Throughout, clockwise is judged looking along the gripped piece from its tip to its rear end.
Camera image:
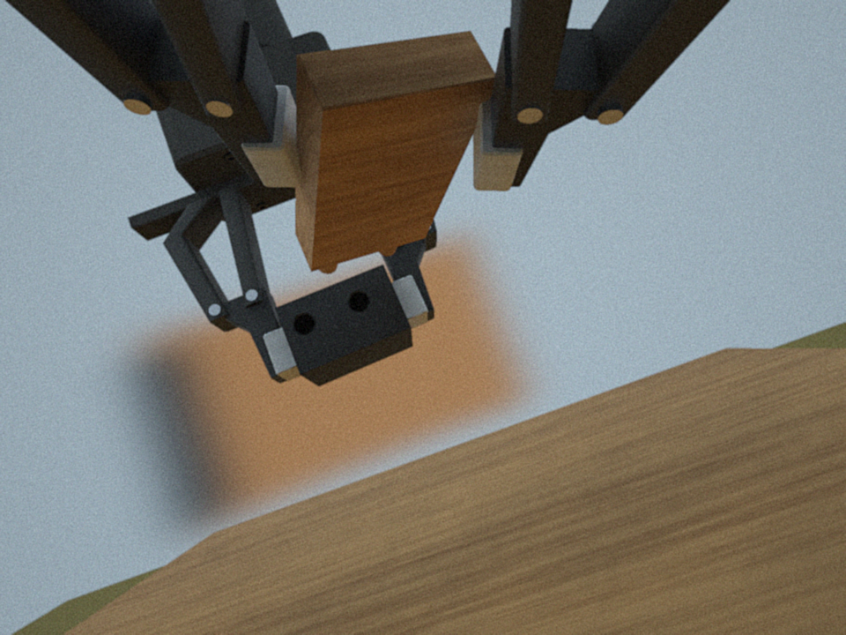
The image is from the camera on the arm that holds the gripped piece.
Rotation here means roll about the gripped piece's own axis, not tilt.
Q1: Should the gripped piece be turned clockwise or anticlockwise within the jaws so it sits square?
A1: anticlockwise
